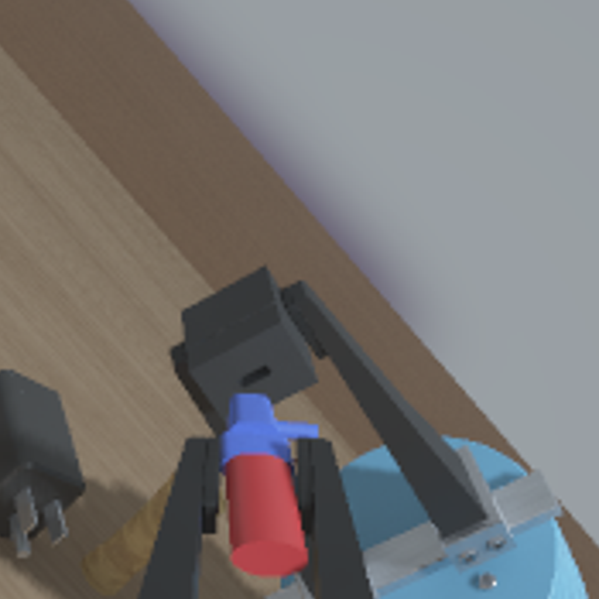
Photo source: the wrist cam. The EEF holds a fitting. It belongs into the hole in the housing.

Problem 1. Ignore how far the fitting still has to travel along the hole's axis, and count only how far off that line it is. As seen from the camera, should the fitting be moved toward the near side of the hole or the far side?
far

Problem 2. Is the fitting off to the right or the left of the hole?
It's off to the left.

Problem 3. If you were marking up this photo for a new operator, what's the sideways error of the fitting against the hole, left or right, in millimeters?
Left, 2.1 mm

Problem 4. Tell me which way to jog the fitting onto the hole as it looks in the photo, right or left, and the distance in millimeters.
Right, 2.1 millimeters

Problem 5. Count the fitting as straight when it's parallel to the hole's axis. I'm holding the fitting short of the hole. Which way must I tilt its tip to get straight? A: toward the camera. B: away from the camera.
A

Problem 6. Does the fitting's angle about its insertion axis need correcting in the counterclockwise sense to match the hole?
Yes.

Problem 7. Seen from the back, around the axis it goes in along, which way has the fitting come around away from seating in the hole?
Clockwise
